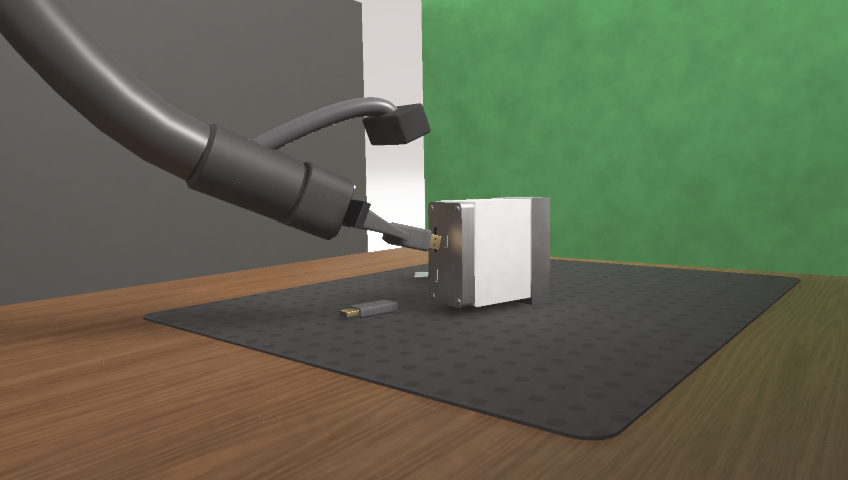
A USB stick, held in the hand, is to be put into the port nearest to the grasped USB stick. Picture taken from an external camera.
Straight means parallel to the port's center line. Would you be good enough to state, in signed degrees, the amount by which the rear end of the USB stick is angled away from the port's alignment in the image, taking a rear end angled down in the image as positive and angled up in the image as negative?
-14°
